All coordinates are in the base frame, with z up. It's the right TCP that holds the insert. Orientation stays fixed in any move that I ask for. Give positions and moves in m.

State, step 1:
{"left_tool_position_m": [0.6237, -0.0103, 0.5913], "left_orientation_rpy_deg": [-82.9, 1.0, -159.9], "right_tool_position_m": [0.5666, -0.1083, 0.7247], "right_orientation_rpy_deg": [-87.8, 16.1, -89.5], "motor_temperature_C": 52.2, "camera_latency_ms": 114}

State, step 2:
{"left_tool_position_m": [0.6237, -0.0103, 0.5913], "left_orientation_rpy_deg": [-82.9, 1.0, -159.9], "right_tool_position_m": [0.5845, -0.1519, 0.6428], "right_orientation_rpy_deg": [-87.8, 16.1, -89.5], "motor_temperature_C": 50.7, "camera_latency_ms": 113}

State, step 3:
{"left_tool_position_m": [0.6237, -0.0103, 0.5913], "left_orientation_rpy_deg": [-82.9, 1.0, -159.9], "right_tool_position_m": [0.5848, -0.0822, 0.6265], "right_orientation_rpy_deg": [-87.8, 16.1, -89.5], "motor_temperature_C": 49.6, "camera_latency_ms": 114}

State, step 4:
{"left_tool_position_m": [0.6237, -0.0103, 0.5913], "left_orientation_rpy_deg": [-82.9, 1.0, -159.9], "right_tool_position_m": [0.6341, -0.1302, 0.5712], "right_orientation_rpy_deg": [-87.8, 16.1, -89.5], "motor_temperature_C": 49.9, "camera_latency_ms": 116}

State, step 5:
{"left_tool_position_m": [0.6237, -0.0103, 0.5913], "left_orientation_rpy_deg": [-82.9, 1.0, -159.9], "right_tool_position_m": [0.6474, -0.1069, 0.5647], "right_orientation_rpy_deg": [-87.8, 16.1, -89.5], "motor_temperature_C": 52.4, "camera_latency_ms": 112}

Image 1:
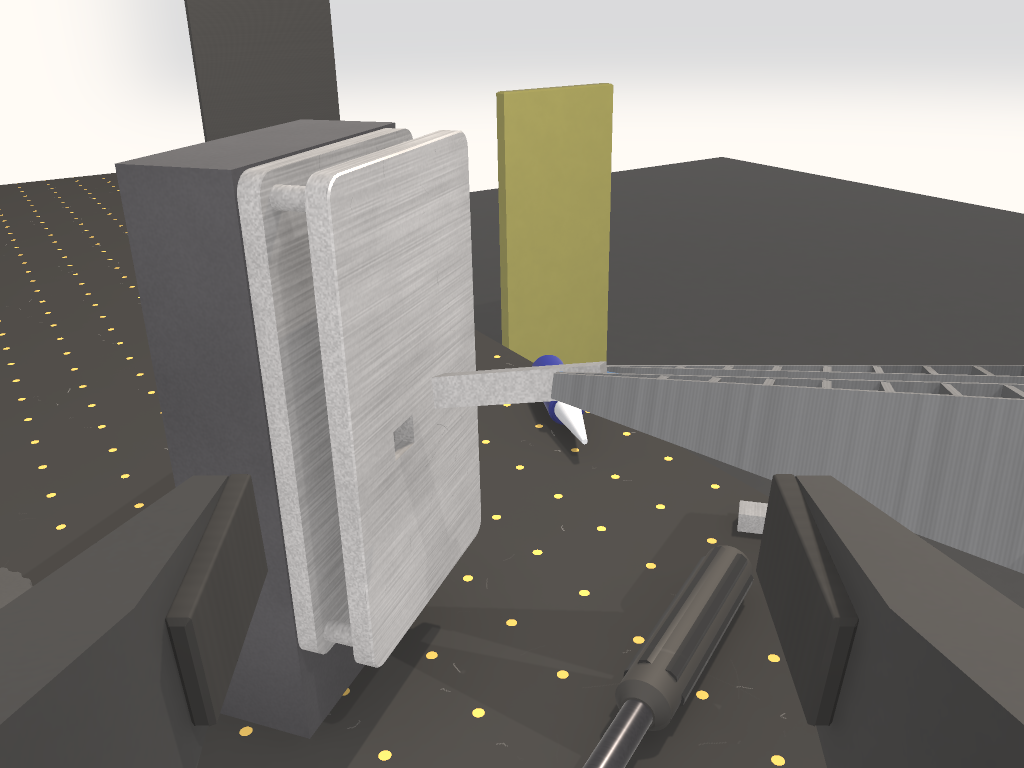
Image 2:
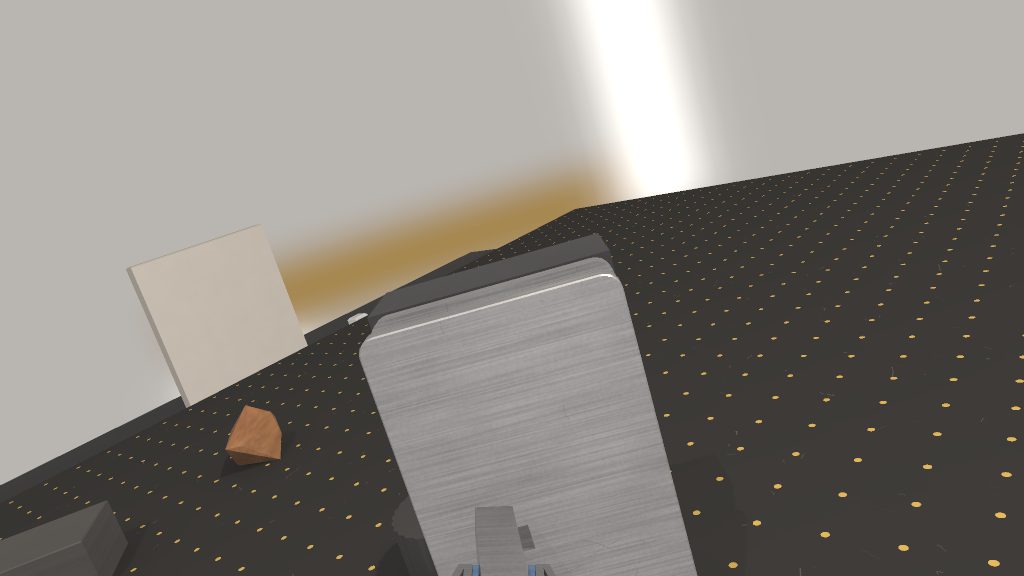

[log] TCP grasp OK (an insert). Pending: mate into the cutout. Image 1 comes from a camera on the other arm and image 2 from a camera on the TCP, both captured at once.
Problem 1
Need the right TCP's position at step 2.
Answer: [0.5845, -0.1519, 0.6428]
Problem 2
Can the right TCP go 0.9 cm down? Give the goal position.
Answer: [0.6474, -0.1069, 0.5557]
